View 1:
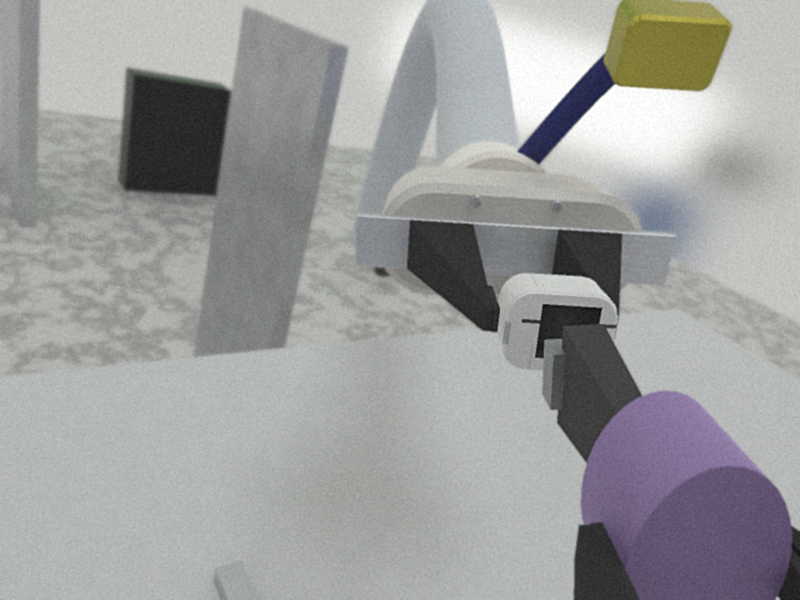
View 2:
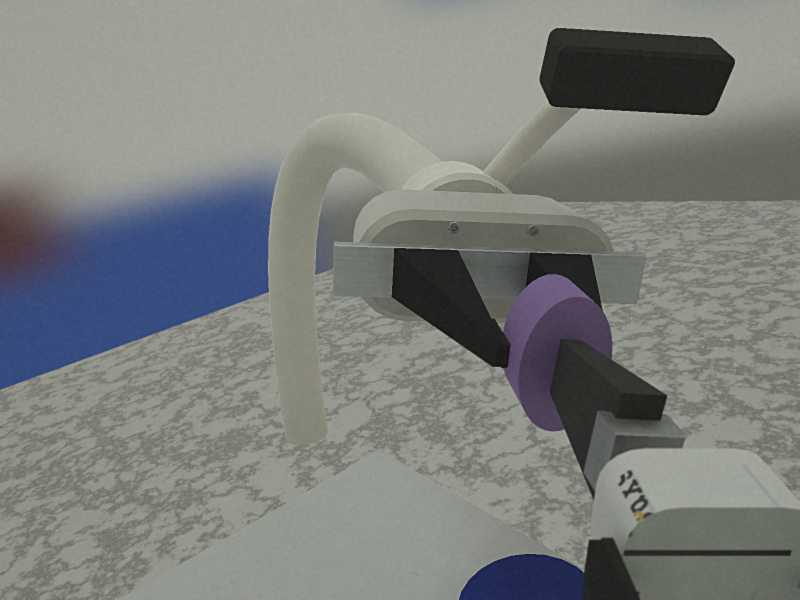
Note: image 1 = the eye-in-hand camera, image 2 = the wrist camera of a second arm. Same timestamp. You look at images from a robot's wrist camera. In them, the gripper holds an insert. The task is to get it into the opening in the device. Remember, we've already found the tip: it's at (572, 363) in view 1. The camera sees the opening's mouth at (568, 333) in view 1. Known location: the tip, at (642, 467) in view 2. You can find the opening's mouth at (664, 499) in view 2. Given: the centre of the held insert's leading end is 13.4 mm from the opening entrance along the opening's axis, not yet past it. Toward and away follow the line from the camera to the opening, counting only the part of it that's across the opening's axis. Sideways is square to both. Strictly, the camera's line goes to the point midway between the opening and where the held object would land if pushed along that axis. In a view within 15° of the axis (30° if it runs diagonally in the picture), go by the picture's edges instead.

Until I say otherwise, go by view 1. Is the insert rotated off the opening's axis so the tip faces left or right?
left
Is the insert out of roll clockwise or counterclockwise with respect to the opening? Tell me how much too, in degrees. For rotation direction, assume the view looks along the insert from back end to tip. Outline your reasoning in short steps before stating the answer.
Across its tip, its midline runs from (543, 365) to (600, 362)
Matched to the opening, that would run from (544, 362) to (600, 364)
So it's rolled about 6° counterclockwise
So: 6 degrees counterclockwise
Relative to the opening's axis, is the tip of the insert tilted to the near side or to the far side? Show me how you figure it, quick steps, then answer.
If it were straight, the insert would be seen about 29° from end-on
It's seen about 34° from end-on
Its back end leans 34 - 29 = 5° to the far side, so its tip points to the near side
So: near side
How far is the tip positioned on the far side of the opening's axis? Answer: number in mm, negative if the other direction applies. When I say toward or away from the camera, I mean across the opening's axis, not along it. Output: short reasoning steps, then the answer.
View 1: tip at (572, 363), opening at (568, 333)
View 2: tip at (642, 467), opening at (664, 499)
Let g be the gap along the axis, d the offset away from view 1's camera, and s the offset to the right in view 1
s ≈ -2.9 mm
In view 1 it looks 7.5 mm out along the axis: 0.44 g + 0.9 d + 0.02 s = 7.5
In view 2 it looks 7.1 mm out along the axis: 0.7 g - 0.28 d + 0.65 s = 7.1
Solving: g = 13.5 mm, d = 1.8 mm
So: +1.8
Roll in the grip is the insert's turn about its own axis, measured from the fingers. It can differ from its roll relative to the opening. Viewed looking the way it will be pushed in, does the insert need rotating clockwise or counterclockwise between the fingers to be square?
clockwise
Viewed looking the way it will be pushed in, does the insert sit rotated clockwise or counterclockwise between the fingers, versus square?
counterclockwise
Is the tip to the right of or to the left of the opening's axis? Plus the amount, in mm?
2.9 mm left
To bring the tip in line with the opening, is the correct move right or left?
right
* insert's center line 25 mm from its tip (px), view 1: (606, 417)
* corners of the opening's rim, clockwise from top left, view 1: (542, 303), (602, 307), (592, 361), (534, 357)
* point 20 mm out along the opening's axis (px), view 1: (585, 364)
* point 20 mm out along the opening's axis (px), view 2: (627, 436)
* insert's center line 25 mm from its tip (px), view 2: (596, 407)
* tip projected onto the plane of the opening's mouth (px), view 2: (669, 512)
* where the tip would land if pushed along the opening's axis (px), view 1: (561, 342)
